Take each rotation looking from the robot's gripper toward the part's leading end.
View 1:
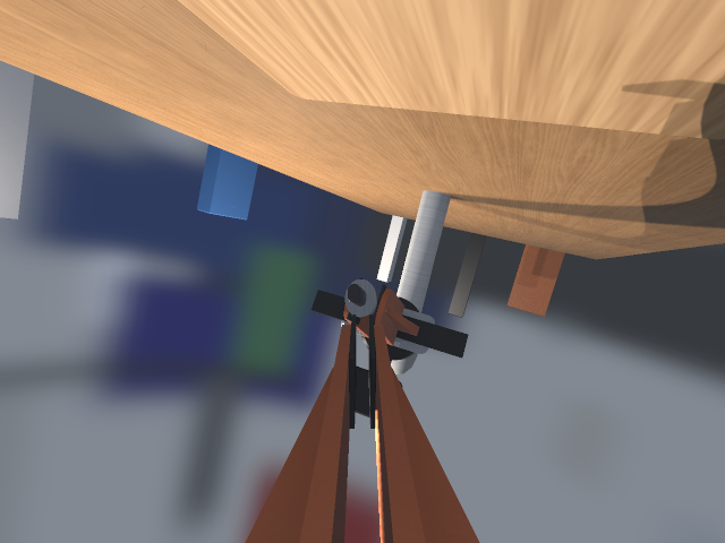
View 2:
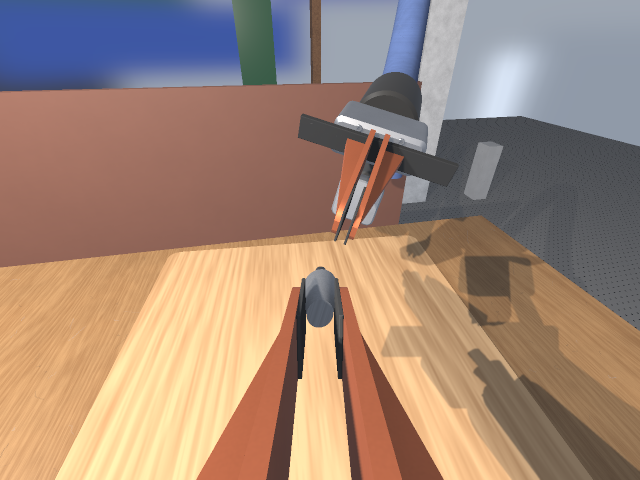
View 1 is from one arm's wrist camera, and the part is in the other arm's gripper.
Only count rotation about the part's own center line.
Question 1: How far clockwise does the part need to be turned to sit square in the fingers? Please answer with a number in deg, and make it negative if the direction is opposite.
-15.6
